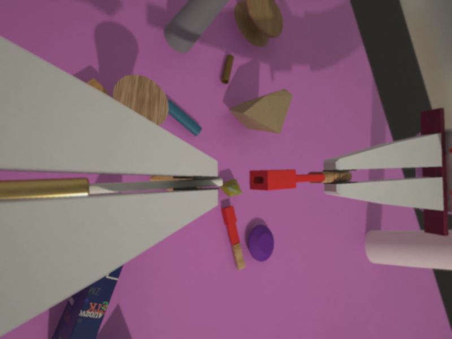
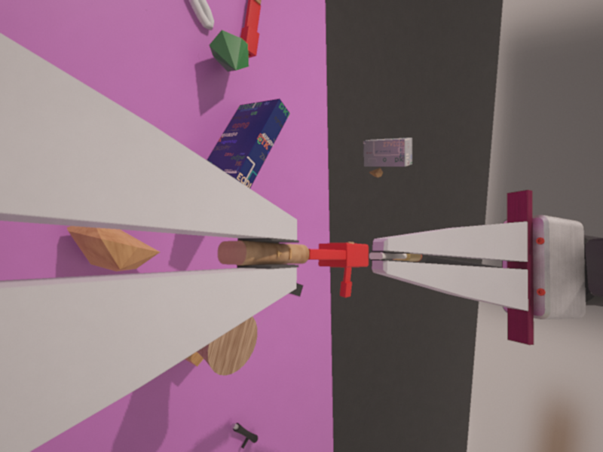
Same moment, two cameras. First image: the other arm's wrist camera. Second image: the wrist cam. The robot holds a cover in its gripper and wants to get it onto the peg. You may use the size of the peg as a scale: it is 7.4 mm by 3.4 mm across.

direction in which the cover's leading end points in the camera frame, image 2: [0.58, 0.08, 0.81]
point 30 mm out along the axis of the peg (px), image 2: (355, 256)
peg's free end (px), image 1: (218, 181)
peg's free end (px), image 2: (375, 256)
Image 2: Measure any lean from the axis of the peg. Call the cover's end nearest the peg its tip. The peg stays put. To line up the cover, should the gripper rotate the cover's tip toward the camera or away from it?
Rotate the tip 5° away from the camera.
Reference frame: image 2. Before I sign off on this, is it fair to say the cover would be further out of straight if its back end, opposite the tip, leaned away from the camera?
Yes
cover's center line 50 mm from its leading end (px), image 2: (292, 254)
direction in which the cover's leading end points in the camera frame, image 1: [-0.81, 0.01, -0.58]
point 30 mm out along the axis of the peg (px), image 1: (269, 179)
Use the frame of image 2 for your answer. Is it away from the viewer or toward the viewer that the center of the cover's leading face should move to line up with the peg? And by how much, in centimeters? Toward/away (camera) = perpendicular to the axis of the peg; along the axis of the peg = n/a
toward, 0.26 cm
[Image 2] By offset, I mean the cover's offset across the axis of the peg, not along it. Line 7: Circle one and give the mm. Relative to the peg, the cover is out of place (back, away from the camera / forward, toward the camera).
Back, away from the camera, 2.6 mm
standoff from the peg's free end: 2.46 cm
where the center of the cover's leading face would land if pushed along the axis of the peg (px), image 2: (371, 255)
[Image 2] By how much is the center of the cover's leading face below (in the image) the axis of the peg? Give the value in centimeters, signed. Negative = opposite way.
-0.03
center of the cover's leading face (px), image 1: (258, 180)
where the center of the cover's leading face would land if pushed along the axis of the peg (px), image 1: (216, 182)
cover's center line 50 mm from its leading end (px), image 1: (317, 177)
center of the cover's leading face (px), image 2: (354, 255)
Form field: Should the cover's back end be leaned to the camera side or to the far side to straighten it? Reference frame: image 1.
The back end should be leaned 5° to the camera side.
